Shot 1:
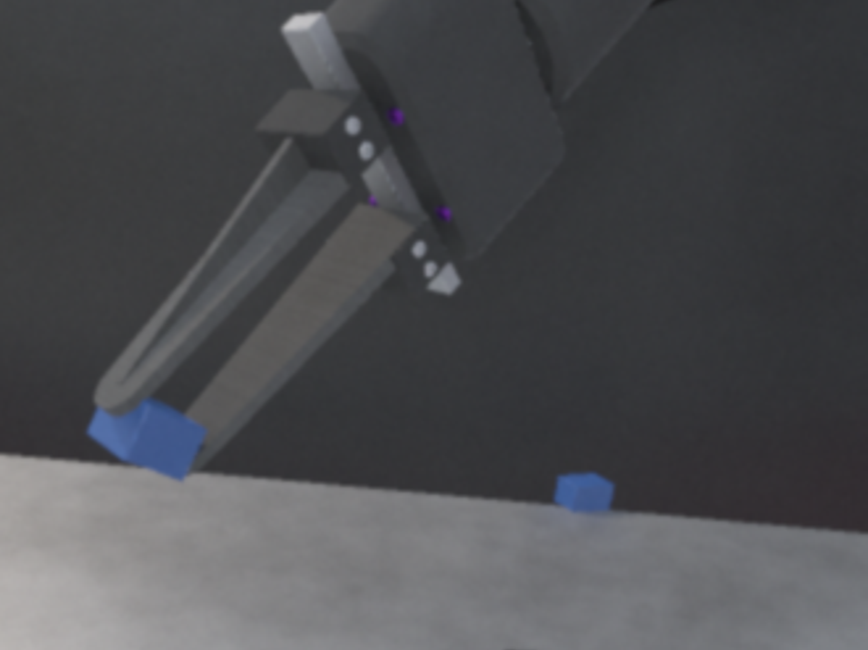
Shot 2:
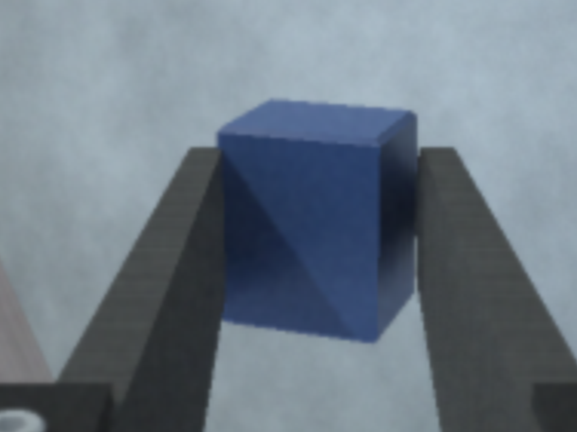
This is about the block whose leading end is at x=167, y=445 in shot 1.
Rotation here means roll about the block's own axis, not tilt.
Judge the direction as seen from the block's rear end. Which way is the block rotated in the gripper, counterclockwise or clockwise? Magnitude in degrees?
clockwise, 20 degrees
